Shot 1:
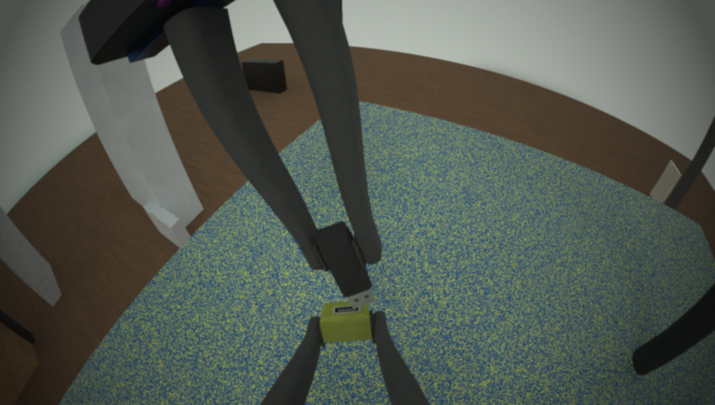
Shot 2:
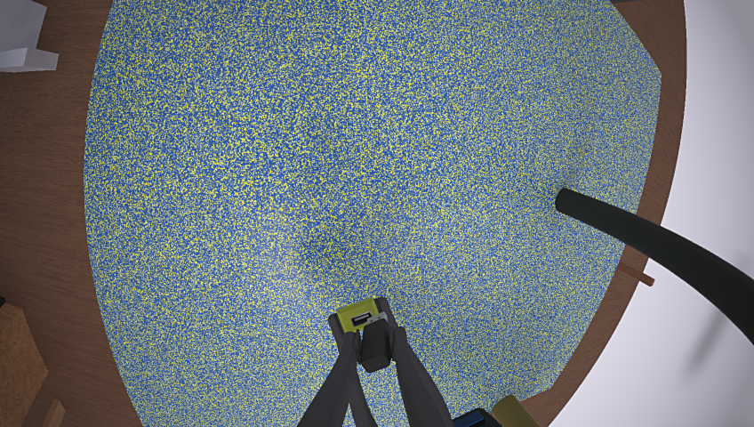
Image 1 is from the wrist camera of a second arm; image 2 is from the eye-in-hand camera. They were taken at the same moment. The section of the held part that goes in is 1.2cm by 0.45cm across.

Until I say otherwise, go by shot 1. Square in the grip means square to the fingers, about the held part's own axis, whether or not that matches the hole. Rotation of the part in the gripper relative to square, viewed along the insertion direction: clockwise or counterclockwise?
Counterclockwise
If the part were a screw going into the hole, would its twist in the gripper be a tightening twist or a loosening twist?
It would be a loosening twist of 20 degrees.
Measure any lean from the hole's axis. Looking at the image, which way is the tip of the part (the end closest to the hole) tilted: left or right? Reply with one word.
right
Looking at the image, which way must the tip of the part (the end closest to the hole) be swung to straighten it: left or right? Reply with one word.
left
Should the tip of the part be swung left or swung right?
It should be swung left.
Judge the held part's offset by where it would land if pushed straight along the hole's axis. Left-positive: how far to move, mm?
9.1 mm
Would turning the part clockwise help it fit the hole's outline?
Yes.
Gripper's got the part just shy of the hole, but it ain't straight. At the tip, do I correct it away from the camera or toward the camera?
Toward
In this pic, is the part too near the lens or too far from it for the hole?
Too near
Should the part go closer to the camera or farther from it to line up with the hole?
Farther
